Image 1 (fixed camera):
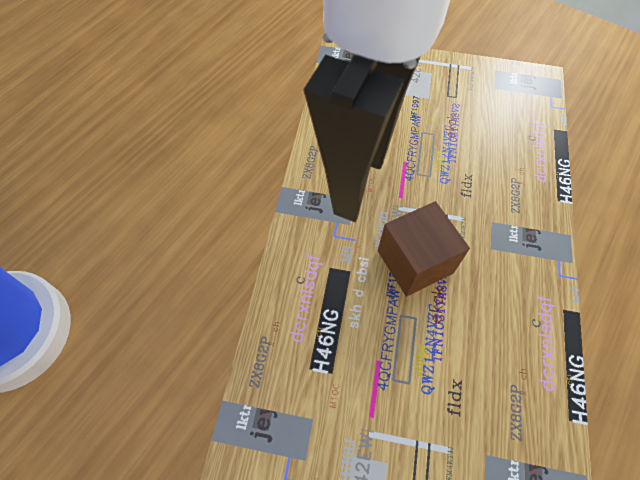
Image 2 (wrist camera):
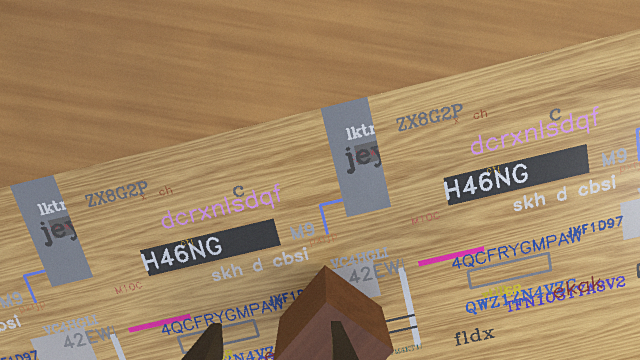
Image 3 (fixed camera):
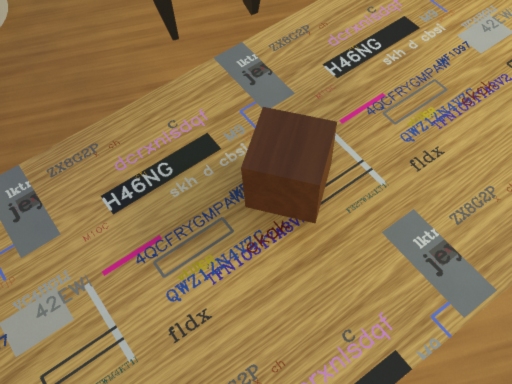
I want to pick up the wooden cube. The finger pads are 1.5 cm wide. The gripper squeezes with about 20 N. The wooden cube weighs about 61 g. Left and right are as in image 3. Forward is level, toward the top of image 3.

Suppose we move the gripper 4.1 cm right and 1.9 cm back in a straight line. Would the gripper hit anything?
No.
